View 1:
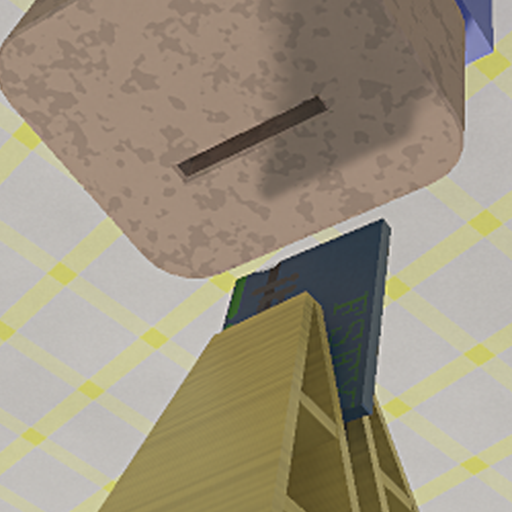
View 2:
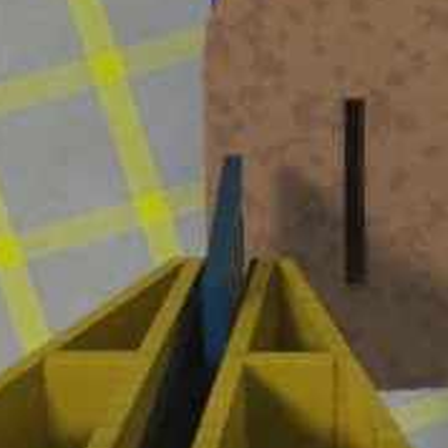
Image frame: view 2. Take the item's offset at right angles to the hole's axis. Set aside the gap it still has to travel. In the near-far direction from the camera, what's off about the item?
It's too far from the camera.
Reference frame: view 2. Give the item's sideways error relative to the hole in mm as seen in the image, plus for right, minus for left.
-14.6 mm
